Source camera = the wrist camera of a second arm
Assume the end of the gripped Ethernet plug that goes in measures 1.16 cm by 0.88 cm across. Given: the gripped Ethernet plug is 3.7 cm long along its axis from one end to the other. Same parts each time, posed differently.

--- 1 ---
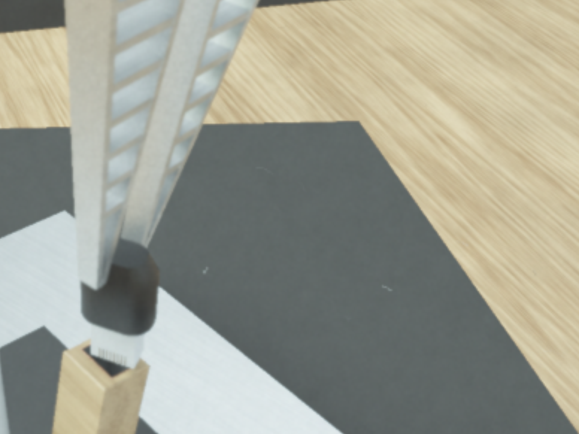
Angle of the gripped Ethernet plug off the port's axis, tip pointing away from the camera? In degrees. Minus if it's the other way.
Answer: 6.2
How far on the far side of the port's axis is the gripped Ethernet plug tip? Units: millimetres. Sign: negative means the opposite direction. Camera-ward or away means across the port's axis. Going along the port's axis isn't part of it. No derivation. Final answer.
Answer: -1
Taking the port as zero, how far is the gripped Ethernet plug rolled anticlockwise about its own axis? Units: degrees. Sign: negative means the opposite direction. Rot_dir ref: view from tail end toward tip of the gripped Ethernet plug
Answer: 25.8
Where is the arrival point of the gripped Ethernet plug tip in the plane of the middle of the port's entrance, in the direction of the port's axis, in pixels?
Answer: (115, 361)

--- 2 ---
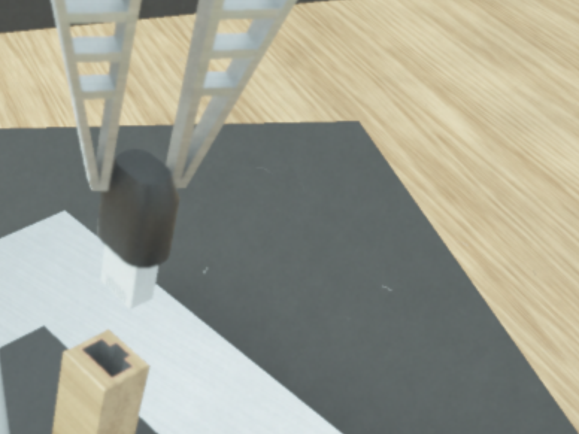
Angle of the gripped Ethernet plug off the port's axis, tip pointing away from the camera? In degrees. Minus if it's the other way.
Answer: 2.6
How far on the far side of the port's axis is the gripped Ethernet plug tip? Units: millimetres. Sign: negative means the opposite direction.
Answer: -1
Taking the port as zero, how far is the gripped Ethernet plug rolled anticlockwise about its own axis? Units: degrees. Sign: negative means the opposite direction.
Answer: -4.2
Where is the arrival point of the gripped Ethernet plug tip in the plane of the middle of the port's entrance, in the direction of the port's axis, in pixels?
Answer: (112, 362)

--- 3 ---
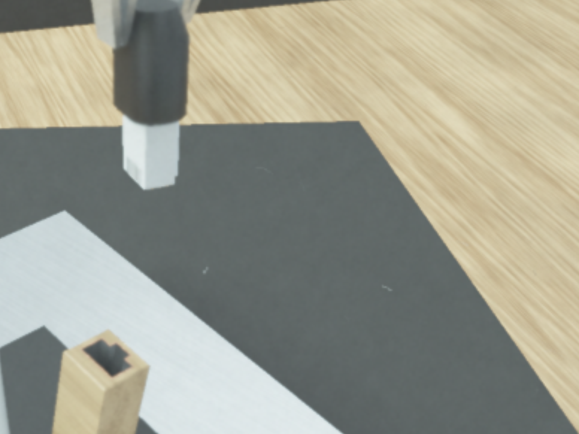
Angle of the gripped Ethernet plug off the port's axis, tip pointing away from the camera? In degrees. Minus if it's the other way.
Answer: -8.6
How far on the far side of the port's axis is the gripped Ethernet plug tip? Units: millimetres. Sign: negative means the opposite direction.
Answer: -2
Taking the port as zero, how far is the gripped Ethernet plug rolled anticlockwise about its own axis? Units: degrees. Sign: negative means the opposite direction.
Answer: -20.7
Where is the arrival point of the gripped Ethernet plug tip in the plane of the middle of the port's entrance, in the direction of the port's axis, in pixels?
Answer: (112, 363)

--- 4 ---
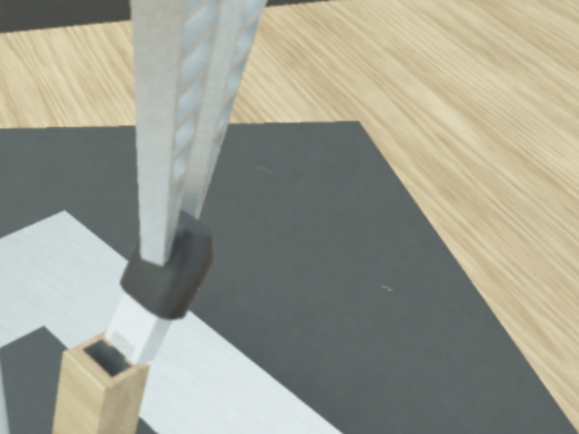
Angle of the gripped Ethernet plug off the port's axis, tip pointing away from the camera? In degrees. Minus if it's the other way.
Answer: -15.7
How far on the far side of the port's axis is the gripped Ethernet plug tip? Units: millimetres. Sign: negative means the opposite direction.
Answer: -4
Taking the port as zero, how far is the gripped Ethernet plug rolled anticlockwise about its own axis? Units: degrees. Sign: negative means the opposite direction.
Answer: -2.5
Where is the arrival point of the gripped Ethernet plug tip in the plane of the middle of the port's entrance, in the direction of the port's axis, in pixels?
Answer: (123, 374)
